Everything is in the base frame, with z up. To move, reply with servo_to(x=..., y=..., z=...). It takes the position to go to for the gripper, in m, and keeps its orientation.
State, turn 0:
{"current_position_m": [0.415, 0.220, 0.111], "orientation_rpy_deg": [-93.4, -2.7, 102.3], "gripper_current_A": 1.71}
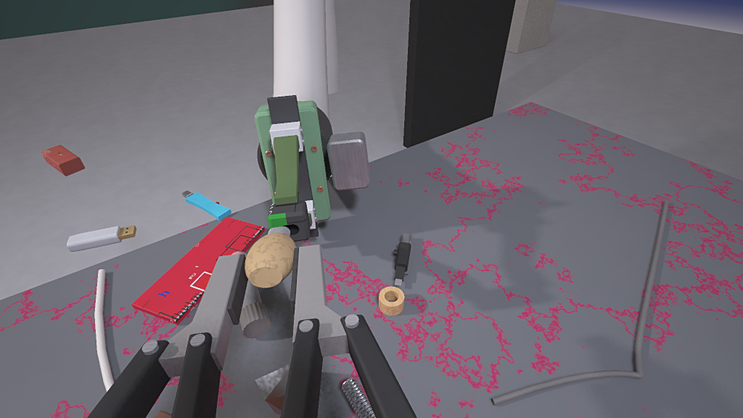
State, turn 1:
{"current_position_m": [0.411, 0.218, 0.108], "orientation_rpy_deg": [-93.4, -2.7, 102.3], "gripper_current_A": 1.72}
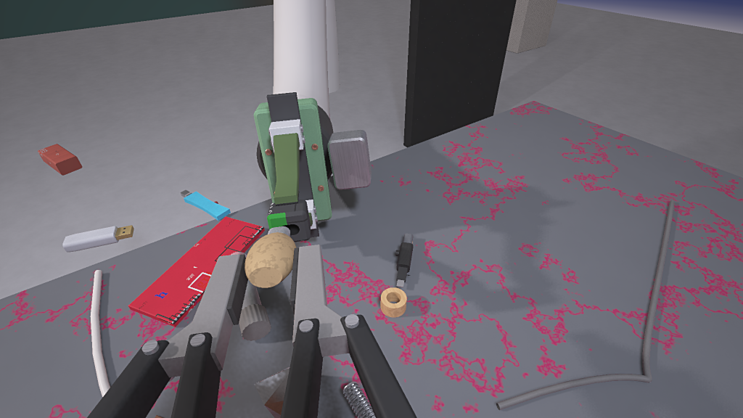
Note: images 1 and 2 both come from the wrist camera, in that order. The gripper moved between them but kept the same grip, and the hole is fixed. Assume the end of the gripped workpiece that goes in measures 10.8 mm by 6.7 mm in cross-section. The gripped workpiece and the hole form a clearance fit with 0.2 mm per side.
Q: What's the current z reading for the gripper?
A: 0.108 m

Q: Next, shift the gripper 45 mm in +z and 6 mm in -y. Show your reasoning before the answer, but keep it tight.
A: Now at [0.411, 0.218, 0.108]
Move by [0.000, -0.006, 0.045]
x: 0.411 + 0.000 = 0.411
y: 0.218 - 0.006 = 0.212
z: 0.108 + 0.045 = 0.153
Answer: servo_to(x=0.411, y=0.212, z=0.153)
